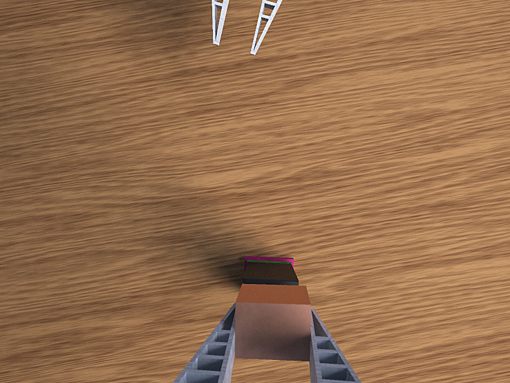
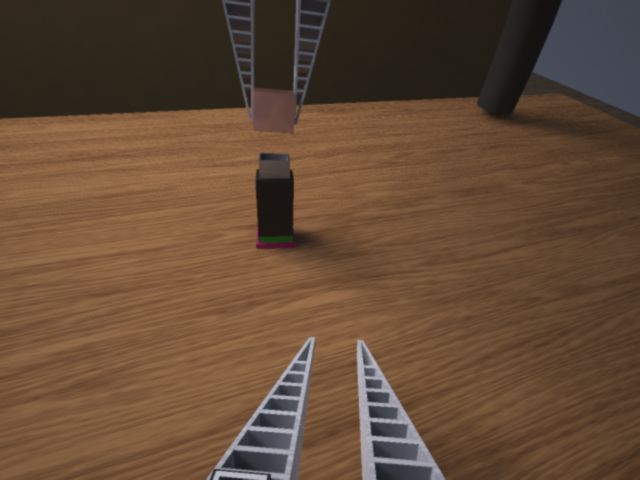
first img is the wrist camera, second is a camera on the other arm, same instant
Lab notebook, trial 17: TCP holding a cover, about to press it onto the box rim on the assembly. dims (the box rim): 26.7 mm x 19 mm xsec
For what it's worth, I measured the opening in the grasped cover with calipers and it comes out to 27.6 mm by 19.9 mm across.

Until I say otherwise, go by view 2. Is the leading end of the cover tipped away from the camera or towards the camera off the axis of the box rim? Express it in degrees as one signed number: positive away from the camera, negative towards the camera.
-3
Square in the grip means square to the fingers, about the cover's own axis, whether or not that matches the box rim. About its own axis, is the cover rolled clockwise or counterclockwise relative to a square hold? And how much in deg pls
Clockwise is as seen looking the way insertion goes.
2° counterclockwise
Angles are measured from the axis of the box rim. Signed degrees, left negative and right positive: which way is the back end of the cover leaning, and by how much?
+2°
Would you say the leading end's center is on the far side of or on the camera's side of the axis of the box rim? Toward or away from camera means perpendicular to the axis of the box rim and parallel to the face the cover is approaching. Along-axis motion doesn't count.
camera's side
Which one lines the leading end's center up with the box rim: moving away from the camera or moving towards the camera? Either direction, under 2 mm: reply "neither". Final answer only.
away
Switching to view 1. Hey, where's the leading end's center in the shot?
(273, 308)
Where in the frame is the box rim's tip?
(270, 309)
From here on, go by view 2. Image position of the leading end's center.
(273, 128)
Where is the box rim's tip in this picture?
(274, 156)
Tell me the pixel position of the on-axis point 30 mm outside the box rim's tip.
(273, 121)
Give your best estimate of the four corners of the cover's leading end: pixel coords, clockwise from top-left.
(254, 124), (291, 127), (293, 133), (253, 130)
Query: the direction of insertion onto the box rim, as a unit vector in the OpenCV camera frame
[-0.06, 0.83, 0.55]
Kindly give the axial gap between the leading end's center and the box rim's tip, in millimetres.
26.4
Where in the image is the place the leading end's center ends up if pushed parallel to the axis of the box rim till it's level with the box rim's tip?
(273, 160)
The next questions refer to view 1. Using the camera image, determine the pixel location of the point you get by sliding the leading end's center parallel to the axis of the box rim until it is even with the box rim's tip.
(272, 294)
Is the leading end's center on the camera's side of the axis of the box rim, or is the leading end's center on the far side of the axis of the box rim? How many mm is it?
8.4 mm to the camera's side
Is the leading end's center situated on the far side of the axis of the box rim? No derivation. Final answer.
no
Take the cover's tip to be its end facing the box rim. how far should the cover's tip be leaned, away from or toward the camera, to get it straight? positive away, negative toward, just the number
+2°
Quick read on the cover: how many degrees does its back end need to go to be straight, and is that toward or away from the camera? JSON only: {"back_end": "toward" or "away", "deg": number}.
{"back_end": "toward", "deg": 2}
